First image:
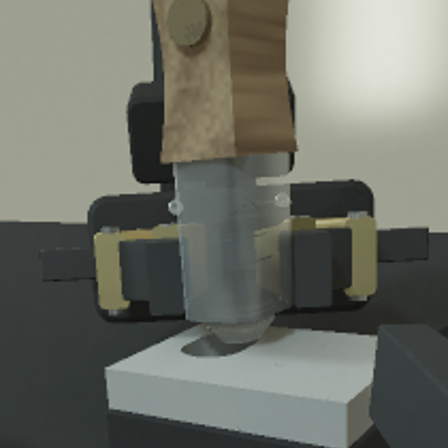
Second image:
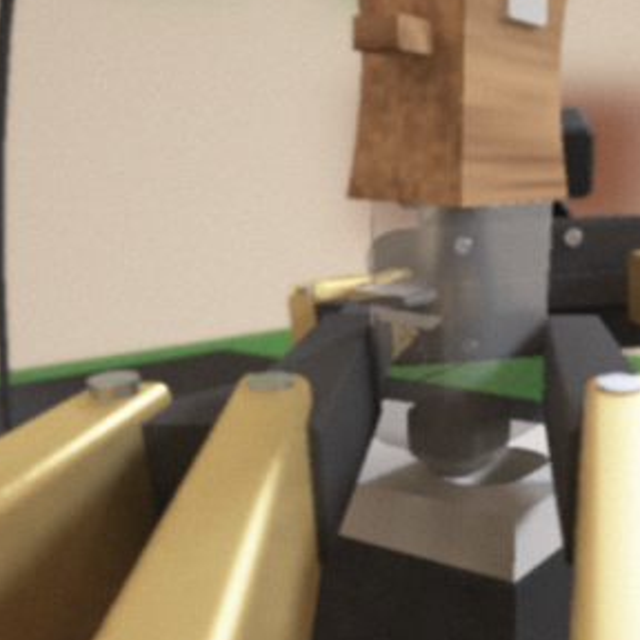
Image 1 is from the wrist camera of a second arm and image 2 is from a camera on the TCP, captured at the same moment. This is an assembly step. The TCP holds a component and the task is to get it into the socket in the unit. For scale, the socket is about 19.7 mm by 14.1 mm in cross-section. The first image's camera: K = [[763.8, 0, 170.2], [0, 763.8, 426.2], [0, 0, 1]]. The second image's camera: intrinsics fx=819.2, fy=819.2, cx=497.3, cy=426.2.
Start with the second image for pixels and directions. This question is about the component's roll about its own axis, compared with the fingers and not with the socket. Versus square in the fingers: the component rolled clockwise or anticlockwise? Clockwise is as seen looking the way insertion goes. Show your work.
Across its leading end, its midline runs from [440, 460] to [479, 471]
Square in the fingers, that would run from [435, 465] to [483, 466]
So it's rolled about 31° clockwise
=> clockwise
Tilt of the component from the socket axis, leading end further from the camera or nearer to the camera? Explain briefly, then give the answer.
If it were straight, the component would be seen about 72° from end-on
It's seen about 68° from end-on
Its tail end leans 72 - 68 = 4° nearer to the camera, so its leading end points further from the camera
=> further
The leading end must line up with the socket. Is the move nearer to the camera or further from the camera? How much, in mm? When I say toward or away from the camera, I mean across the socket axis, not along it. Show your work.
The second image: leading end at [459, 465], socket at [493, 464]
The first image: leading end at [242, 338], socket at [220, 344]
Let g be the gap along the axis, d the offset away from the second image's camera, and s the offset to the right in the second image
s ≈ -5.0 mm
In the second image it looks -0.3 mm out along the axis: 0.95 g + 0.31 d + 0.01 s = -0.3
In the first image it looks 1.1 mm out along the axis: 0.96 g - 0.27 d = 1.1
Solving: g = 0.5 mm, d = -2.3 mm
=> further, 2.3 mm
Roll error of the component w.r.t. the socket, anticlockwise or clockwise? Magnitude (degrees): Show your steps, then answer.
Across its leading end, its midline runs from [440, 460] to [479, 471]
Matched to the socket, that would run from [440, 460] to [479, 471]
So it's rolled about 0°
=> 0°
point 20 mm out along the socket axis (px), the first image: [215, 252]
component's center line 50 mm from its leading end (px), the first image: [228, 93]
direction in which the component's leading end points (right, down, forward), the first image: [0.09, 0.94, 0.32]
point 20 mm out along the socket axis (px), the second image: [494, 331]
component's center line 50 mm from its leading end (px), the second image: [465, 100]
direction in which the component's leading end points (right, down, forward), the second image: [-0.03, 0.95, 0.32]
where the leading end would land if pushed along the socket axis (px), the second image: [459, 468]
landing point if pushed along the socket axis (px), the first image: [242, 340]
